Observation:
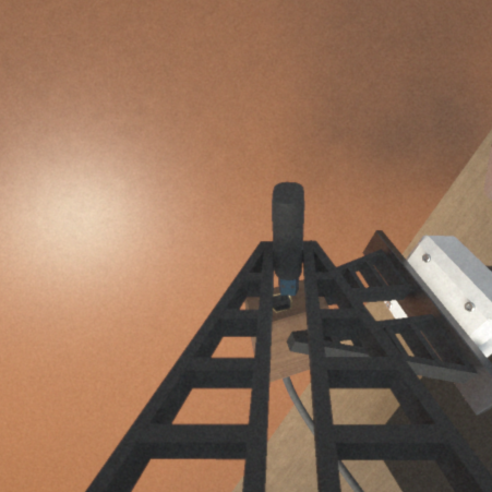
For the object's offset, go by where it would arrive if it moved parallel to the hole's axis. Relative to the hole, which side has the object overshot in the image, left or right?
Right

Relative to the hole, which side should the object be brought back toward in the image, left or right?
Left

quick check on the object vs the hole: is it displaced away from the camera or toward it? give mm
away from the camera, 2 mm

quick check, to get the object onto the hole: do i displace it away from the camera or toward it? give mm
toward the camera, 2 mm

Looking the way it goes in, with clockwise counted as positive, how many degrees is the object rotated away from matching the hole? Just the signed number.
+22.8
